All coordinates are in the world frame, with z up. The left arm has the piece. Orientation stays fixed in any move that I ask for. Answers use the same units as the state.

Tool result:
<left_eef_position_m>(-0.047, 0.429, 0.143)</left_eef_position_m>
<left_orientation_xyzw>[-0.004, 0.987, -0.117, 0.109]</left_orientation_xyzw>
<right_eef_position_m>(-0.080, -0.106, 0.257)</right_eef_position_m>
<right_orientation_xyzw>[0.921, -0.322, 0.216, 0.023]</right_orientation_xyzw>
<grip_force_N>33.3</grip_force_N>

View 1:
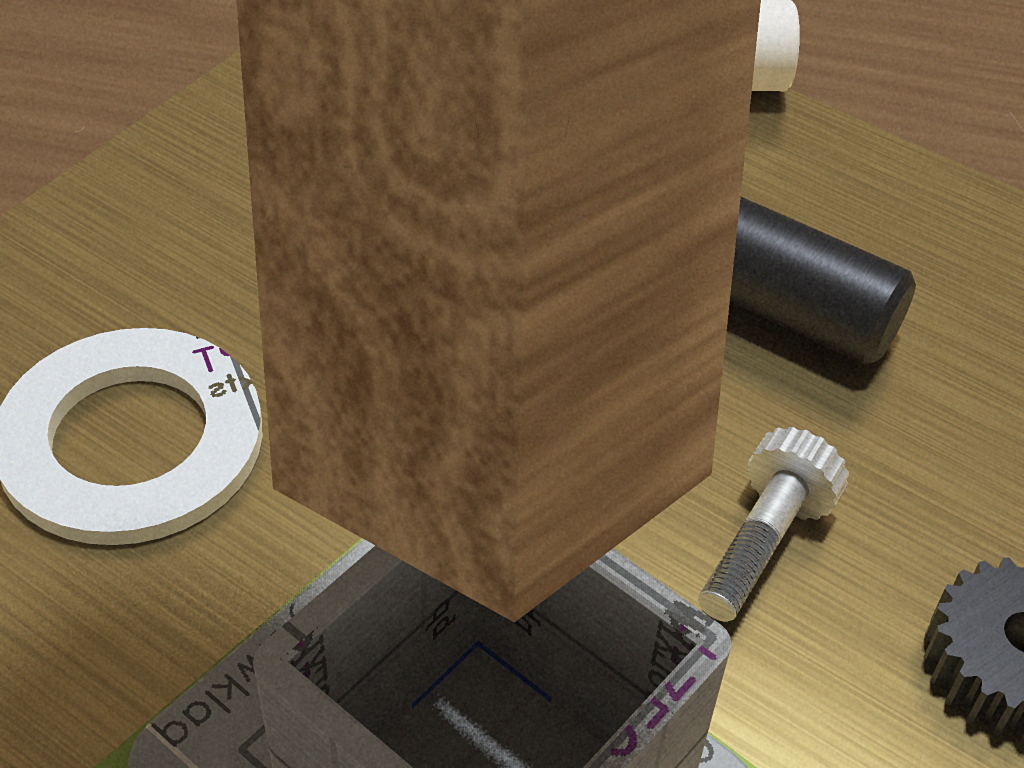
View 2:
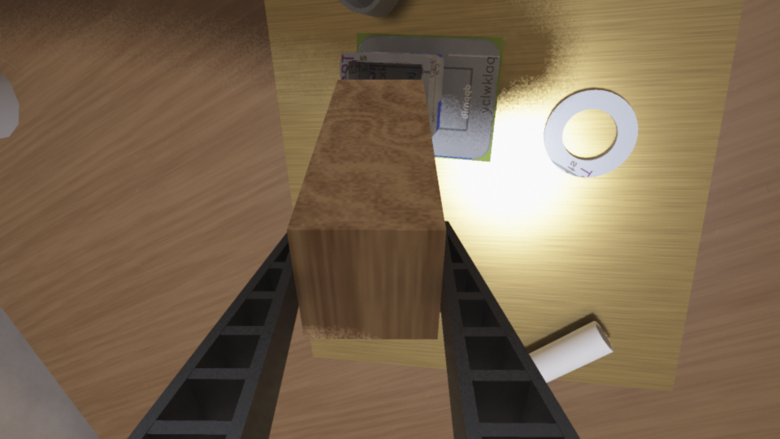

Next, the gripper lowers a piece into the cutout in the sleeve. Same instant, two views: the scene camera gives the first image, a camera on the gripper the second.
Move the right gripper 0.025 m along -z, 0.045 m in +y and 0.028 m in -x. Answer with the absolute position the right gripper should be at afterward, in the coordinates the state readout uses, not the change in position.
(-0.108, -0.061, 0.232)
